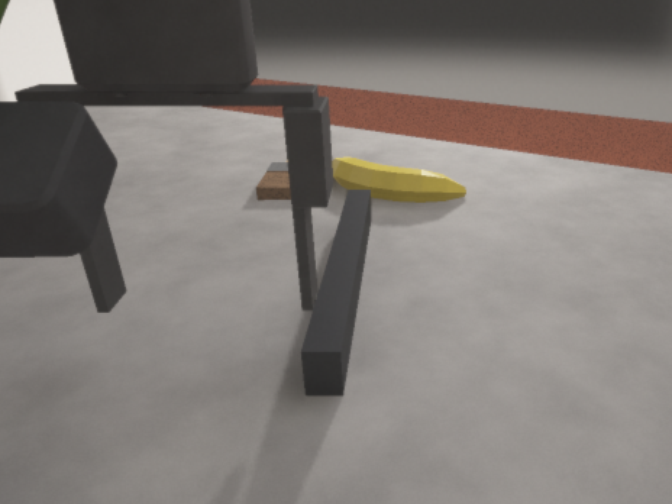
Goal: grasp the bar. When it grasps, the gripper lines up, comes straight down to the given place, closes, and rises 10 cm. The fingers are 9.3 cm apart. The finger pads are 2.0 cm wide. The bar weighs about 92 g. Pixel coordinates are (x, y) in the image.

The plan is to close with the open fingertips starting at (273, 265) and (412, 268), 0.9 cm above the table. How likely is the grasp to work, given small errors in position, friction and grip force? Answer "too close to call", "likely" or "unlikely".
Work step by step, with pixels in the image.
Way in: clear.
The fingers overlap it by 1.8 cm from their tips.
Width at the pads: 1.7 cm
Once gripped, the pads press on it head-on.
Weight: about 92 g
Center of mass: (346, 266), 0.7 cm horizontally from the middle of where it's gripped
The pads can hold that.
Answer: likely
